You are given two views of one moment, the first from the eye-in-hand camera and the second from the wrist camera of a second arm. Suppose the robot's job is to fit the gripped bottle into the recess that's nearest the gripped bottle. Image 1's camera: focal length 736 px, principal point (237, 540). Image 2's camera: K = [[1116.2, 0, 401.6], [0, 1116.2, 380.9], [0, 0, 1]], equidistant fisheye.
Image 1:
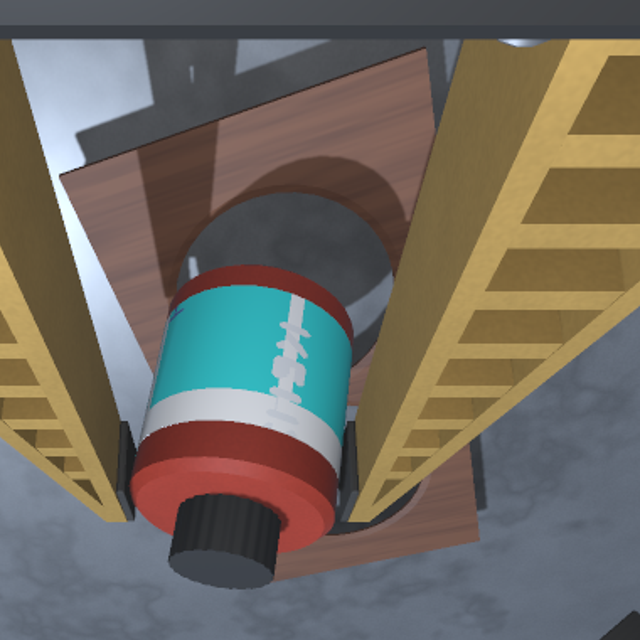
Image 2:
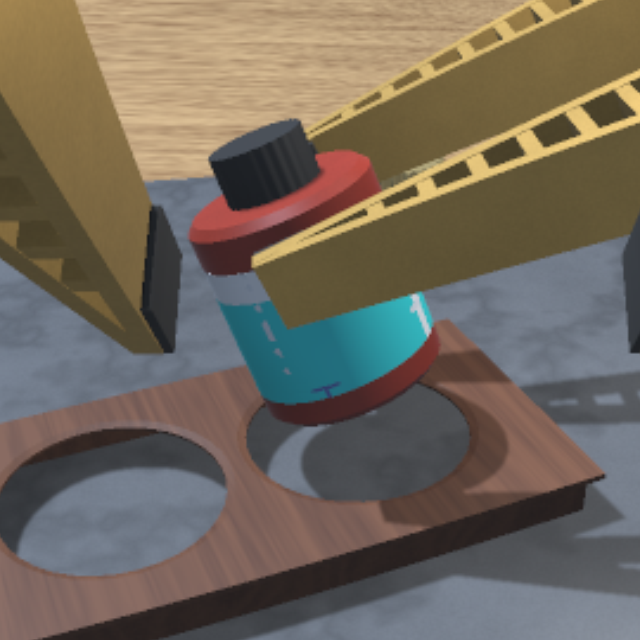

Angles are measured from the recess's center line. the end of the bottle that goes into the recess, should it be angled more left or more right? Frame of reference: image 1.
left
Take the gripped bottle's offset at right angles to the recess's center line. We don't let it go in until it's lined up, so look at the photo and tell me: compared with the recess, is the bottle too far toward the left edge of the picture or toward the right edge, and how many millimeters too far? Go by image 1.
Toward the left edge, 5.9 mm
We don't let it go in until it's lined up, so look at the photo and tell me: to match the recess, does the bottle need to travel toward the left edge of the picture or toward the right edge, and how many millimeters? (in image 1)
Toward the right edge, 5.9 mm
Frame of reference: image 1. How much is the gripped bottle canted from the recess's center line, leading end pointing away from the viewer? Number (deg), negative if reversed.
-19
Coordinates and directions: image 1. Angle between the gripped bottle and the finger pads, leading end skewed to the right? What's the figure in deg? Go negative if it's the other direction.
8
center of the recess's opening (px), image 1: (284, 304)
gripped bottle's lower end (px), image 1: (261, 326)
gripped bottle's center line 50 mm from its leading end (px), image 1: (229, 518)
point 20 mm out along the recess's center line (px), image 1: (288, 351)
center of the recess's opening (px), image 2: (357, 429)
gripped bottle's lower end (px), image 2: (355, 378)
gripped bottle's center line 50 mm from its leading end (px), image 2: (274, 187)
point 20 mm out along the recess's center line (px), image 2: (356, 356)
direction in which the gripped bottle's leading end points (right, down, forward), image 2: [0.35, 0.84, 0.42]
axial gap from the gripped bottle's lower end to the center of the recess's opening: 10.3 mm
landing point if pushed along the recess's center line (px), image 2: (356, 414)
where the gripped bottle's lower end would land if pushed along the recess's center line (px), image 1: (260, 303)
